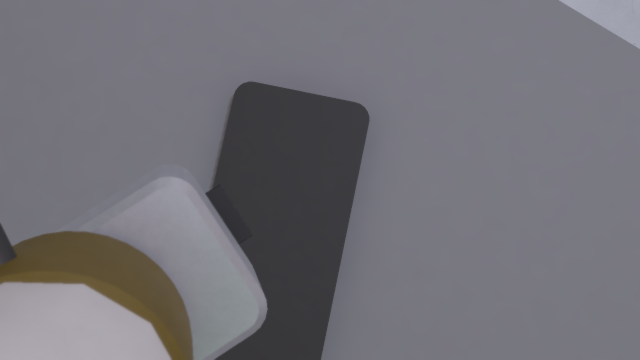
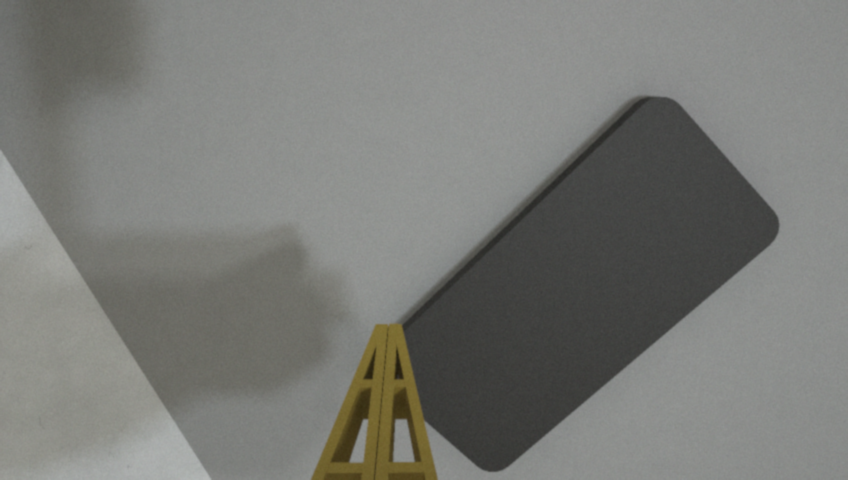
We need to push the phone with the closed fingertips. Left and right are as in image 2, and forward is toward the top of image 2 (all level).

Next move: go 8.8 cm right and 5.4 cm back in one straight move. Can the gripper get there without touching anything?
Yes
